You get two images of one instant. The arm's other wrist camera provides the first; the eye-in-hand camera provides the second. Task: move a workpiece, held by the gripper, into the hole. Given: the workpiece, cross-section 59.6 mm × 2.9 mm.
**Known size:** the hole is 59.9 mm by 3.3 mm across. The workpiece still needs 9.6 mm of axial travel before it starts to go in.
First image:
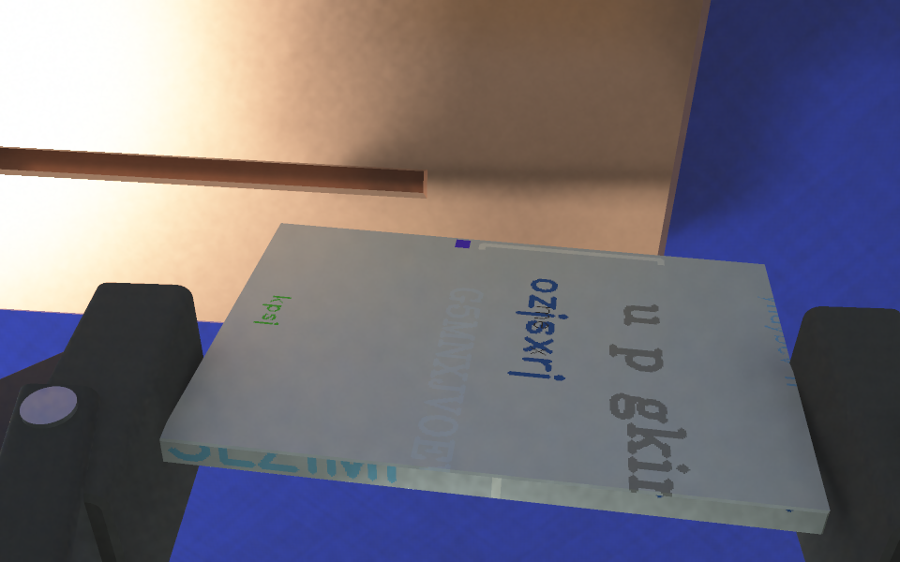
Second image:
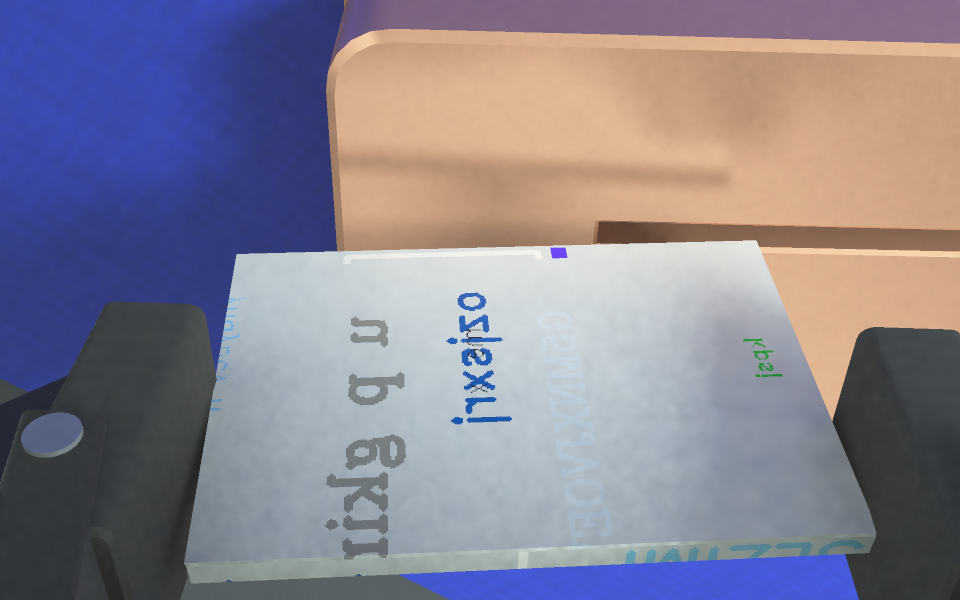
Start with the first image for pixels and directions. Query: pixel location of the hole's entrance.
(195, 171)
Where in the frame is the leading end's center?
(516, 252)
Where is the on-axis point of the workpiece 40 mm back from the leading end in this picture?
(483, 475)
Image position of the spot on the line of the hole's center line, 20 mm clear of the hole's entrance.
(148, 256)
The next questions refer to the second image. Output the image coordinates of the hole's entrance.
(837, 240)
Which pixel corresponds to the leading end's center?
(499, 255)
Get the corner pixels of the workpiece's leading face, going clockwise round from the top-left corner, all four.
(236, 252), (755, 239), (751, 258), (240, 272)
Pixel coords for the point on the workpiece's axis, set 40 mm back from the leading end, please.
(536, 545)
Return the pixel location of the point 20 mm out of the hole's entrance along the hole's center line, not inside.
(884, 344)
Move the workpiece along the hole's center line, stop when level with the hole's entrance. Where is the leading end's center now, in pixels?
(499, 209)
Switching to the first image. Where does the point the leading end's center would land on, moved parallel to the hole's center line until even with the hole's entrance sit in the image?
(517, 211)
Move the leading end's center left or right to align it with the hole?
Left
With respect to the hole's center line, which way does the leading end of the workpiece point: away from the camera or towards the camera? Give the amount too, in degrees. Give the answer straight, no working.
Away, 2 degrees
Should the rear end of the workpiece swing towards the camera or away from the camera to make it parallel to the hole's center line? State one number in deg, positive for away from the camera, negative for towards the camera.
2
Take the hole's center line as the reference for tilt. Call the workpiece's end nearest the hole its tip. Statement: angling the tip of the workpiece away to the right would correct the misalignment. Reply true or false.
false
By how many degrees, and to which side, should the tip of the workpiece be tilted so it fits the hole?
5° to the left
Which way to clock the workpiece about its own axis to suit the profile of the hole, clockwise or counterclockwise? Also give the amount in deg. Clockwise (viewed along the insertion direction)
Clockwise, 1 degree
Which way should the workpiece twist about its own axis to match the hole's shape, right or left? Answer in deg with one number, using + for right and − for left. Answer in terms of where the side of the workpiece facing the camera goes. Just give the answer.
1
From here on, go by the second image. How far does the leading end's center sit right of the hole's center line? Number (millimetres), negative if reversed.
-39
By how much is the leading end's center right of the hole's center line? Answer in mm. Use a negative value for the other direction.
-39
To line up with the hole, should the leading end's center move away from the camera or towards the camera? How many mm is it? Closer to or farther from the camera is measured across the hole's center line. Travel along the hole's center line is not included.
Away, 17 mm
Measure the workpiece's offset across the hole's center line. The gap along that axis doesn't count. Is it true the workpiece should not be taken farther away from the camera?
No
